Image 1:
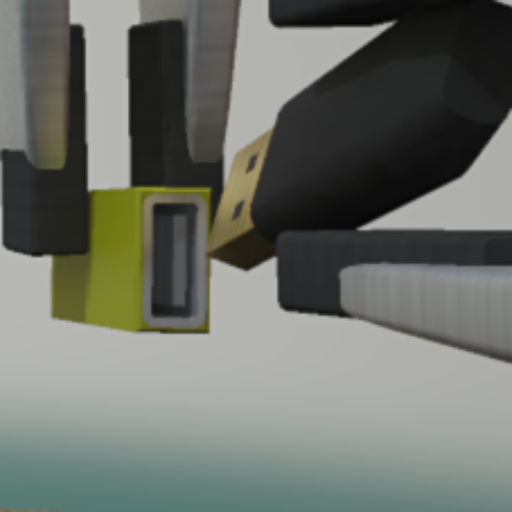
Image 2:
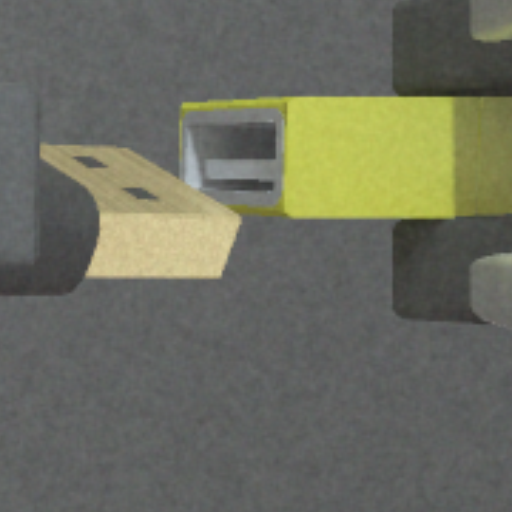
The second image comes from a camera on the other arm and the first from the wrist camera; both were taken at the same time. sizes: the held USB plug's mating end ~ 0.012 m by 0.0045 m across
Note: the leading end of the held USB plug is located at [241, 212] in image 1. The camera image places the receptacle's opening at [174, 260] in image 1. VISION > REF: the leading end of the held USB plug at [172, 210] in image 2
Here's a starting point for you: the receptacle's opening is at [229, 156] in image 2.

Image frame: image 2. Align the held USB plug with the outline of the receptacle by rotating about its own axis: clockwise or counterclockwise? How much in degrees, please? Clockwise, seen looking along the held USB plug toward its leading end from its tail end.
counterclockwise, 22°
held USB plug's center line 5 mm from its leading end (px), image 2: [112, 209]

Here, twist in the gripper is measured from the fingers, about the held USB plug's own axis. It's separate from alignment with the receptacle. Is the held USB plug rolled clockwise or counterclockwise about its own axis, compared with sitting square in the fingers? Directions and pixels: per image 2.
clockwise
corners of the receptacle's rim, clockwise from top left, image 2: [187, 124], [277, 121], [274, 193], [185, 189]
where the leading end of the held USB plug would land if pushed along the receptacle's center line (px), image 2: [266, 210]
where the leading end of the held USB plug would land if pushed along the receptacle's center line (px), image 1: [209, 212]

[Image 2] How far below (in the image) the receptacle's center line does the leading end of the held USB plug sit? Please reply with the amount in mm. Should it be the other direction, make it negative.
3.7

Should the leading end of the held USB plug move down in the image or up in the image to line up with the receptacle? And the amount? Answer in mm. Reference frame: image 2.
up, 3.7 mm
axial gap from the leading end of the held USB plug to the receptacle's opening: 6.6 mm

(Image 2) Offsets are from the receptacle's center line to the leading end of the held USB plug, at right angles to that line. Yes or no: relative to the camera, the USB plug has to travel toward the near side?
No

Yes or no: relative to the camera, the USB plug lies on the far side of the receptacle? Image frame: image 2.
No
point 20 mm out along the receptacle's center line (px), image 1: [276, 265]

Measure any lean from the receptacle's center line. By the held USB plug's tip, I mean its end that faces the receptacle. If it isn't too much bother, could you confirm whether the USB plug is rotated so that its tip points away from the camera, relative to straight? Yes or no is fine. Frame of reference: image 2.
Yes

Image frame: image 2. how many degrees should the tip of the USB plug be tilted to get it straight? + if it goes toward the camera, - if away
+16°

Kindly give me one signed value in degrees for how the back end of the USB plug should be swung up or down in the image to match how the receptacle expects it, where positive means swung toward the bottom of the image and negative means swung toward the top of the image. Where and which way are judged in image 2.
+2°

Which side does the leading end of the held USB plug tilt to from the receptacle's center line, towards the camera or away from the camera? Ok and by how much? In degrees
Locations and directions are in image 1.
away, 2°

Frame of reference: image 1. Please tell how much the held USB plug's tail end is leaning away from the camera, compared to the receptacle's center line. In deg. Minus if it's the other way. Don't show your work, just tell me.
-2

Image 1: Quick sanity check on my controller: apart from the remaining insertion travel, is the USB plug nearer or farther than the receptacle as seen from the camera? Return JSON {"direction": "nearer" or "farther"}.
{"direction": "farther"}
